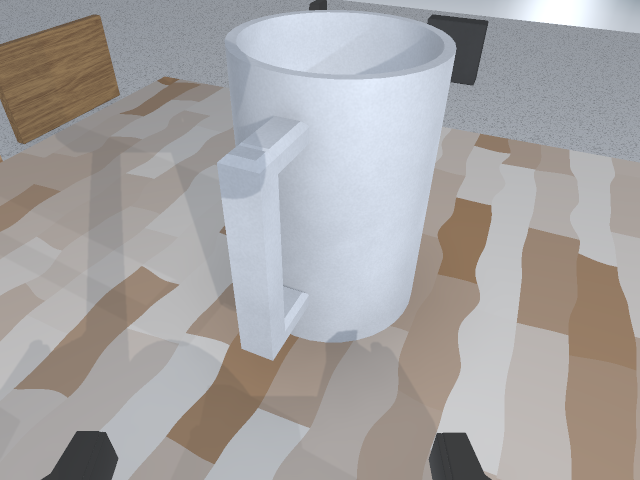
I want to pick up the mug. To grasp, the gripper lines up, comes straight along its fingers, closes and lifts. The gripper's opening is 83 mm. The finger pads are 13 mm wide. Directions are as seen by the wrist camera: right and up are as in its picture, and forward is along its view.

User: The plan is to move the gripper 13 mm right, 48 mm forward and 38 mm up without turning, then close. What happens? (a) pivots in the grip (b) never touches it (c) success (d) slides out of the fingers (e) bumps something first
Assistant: c
